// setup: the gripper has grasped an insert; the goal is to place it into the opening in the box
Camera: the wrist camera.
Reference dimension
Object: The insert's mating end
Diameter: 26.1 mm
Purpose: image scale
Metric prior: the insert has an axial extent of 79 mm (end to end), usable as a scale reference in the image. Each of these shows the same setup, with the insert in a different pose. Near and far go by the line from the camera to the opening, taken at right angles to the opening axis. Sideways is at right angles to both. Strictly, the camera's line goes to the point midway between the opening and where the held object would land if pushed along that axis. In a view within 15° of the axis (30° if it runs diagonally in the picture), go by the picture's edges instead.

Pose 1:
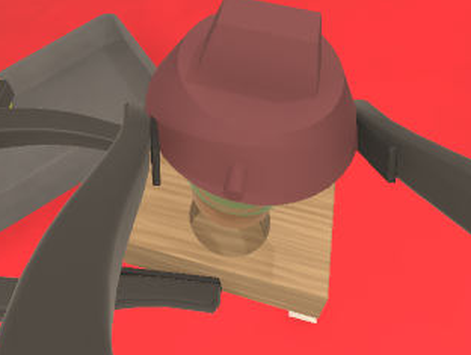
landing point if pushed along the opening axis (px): (228, 215)
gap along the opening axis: 16.9 mm

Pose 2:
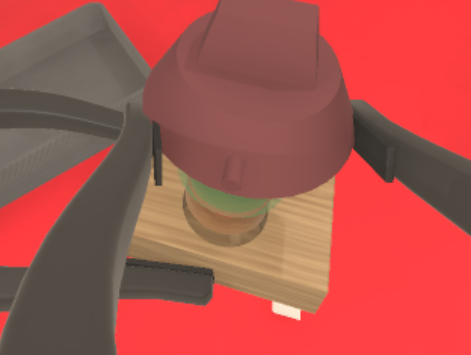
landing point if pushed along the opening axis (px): (224, 204)
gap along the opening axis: 4.7 mm

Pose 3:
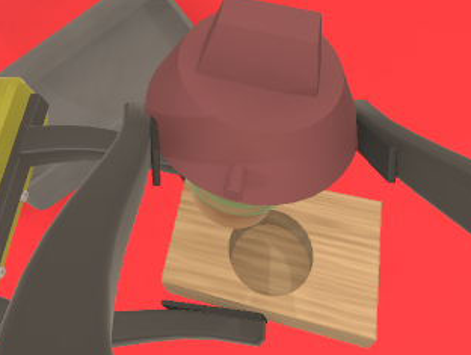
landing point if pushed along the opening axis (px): (234, 211)

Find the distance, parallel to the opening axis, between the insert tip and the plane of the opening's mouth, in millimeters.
Can't tell exactly from nearly end-on: probably 10 to 32 mm. A look from the side would settle it.

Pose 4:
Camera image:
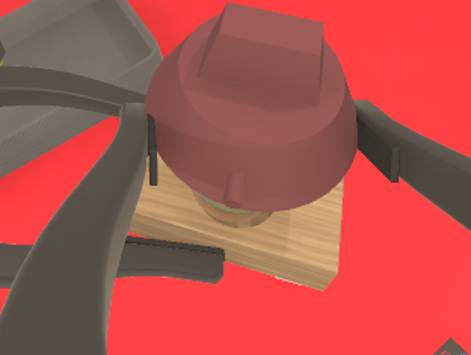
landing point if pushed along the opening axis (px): (229, 186)
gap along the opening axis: 1.5 mm

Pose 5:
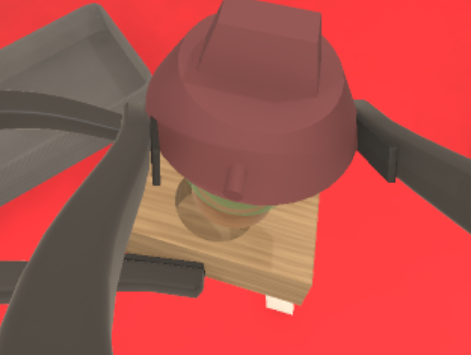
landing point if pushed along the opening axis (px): (227, 208)
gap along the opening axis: 11.9 mm

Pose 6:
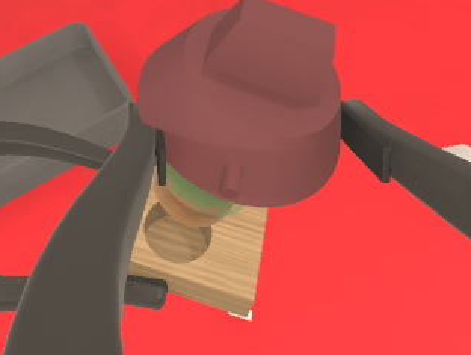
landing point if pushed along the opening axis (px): (178, 256)
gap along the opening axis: 53.5 mm

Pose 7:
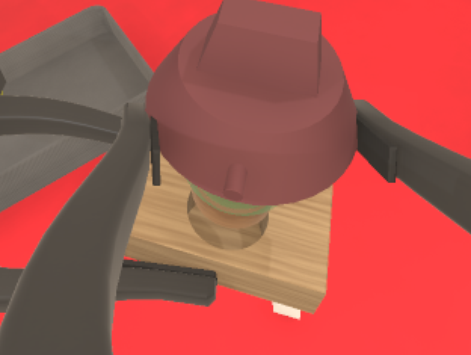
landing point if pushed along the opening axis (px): (227, 209)
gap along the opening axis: 12.9 mm

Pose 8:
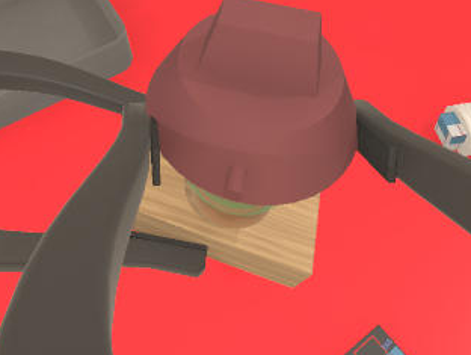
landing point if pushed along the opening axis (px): (221, 205)
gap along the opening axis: 13.2 mm
